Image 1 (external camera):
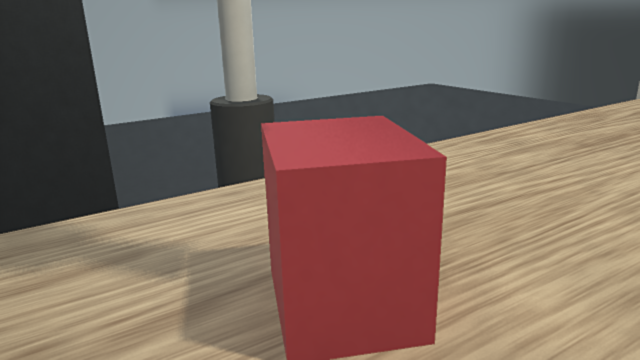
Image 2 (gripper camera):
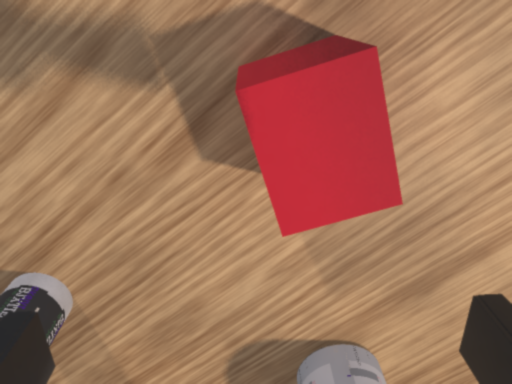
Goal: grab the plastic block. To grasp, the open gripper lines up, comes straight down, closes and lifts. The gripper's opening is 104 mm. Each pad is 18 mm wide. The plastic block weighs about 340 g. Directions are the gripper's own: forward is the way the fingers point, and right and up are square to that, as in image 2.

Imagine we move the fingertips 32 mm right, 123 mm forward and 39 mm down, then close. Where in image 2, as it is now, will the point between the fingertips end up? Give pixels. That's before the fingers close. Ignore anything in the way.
(309, 222)

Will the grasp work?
No

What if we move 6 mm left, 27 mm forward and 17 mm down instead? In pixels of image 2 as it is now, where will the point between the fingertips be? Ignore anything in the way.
(236, 308)

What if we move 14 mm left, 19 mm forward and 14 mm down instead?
(209, 322)

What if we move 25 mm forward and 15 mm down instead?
(256, 307)

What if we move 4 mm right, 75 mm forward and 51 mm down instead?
(265, 296)

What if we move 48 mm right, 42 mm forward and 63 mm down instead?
(374, 368)

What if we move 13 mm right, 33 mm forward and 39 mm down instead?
(293, 343)

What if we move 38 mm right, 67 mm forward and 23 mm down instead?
(342, 254)
